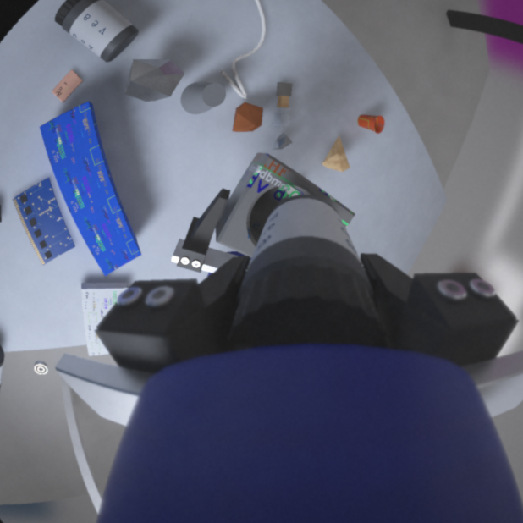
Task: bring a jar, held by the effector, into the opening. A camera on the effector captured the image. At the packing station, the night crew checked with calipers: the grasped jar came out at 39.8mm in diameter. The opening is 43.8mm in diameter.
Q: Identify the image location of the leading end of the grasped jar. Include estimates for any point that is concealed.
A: (304, 230)
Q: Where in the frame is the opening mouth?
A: (286, 221)
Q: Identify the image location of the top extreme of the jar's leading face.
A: (304, 197)
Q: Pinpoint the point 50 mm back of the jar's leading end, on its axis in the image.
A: (305, 284)
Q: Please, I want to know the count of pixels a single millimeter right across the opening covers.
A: 1.6
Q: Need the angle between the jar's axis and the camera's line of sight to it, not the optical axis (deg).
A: 21 degrees
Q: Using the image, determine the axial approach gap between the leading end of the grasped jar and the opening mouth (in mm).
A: 21.6 mm
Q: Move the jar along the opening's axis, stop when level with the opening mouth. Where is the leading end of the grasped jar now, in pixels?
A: (292, 219)
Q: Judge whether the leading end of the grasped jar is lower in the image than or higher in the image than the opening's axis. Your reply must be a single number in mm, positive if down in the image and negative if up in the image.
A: -0.9
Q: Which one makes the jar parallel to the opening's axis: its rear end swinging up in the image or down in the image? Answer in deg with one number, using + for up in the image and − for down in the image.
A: 1
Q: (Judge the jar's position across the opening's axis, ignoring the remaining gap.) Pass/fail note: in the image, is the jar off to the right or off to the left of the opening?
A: Off to the right
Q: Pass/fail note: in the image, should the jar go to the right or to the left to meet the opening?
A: To the left
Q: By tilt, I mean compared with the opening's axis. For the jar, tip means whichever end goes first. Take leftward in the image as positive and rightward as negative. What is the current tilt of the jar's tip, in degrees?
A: -19°
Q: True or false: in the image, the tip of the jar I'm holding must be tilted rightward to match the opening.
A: False
